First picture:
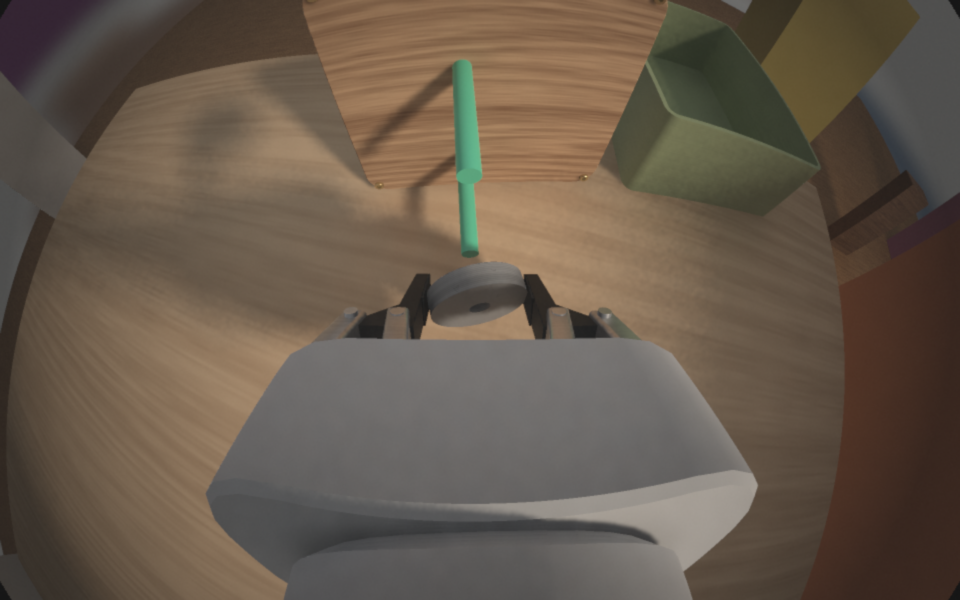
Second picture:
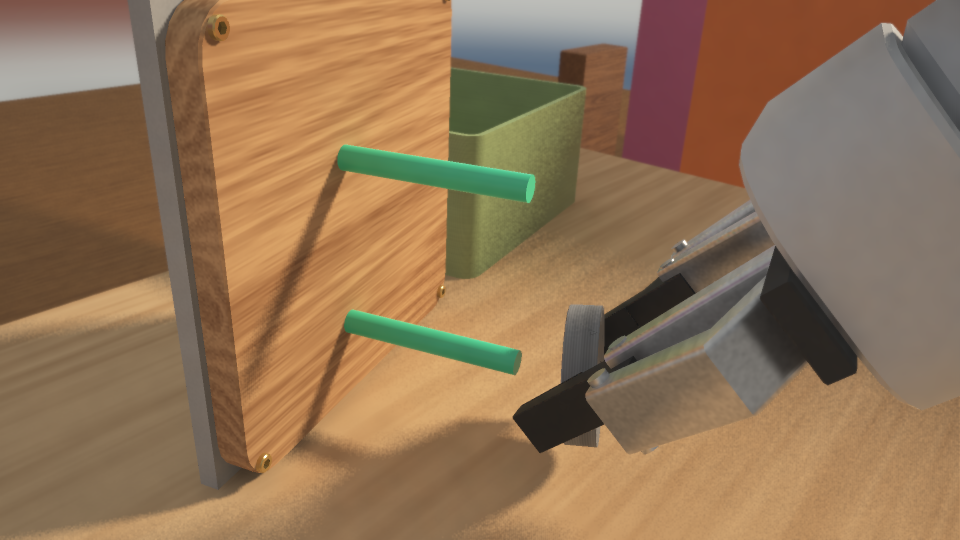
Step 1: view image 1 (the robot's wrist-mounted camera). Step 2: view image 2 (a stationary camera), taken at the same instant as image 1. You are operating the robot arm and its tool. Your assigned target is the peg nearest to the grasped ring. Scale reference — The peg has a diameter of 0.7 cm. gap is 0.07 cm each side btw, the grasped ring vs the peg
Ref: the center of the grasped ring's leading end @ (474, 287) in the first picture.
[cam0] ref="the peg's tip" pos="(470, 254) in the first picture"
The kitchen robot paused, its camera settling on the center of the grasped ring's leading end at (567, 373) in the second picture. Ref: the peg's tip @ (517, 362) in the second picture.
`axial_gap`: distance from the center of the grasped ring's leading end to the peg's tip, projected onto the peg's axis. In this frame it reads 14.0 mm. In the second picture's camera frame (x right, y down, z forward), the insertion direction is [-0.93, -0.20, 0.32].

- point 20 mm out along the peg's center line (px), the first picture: (473, 302)
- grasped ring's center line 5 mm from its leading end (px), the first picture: (477, 298)
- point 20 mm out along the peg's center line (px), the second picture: (588, 380)
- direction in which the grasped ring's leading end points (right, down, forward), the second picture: [-0.98, -0.03, 0.21]
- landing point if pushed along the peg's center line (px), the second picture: (518, 361)
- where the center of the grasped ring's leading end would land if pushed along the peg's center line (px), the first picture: (472, 254)
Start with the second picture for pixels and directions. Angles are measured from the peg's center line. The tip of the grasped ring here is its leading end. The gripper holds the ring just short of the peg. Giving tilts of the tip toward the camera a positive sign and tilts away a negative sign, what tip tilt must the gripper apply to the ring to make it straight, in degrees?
-5°
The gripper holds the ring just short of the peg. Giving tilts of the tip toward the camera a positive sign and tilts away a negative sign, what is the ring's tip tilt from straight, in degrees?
+5°
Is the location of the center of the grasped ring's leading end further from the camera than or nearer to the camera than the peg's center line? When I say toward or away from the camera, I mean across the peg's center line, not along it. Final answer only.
further
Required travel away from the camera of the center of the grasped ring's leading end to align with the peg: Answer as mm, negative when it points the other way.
-1
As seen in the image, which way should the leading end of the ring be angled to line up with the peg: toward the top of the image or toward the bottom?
top
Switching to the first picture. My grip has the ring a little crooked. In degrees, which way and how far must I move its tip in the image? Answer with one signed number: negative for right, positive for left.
-10°
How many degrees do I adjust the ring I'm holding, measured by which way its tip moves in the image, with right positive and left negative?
10°
